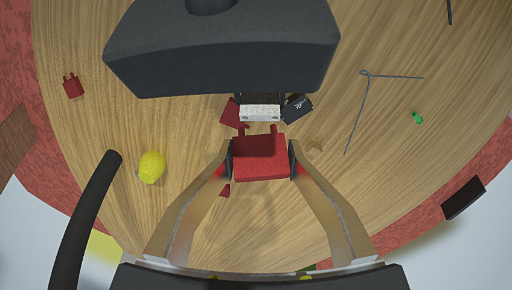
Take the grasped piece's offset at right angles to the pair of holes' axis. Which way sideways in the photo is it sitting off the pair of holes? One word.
left
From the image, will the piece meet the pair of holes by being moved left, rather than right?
No
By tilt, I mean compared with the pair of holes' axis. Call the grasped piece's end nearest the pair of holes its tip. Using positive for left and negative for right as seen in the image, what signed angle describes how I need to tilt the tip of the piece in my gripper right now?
-5°
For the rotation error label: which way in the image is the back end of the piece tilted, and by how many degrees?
Right, 5°
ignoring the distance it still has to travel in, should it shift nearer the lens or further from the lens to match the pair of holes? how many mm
further from the lens, 4 mm
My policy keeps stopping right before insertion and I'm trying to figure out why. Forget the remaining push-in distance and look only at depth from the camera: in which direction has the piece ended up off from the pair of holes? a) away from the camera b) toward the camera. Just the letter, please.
b
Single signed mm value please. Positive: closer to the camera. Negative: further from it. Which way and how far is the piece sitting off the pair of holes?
4
